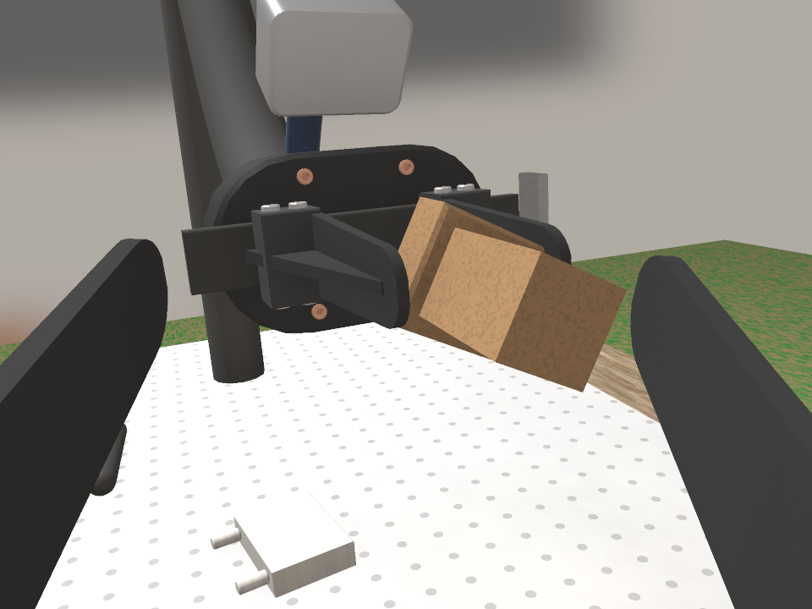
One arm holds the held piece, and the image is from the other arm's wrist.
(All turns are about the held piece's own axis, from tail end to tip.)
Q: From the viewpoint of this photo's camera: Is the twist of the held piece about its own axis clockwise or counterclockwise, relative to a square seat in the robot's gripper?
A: Clockwise
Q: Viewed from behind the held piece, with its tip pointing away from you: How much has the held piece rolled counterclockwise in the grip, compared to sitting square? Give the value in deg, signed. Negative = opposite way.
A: 28
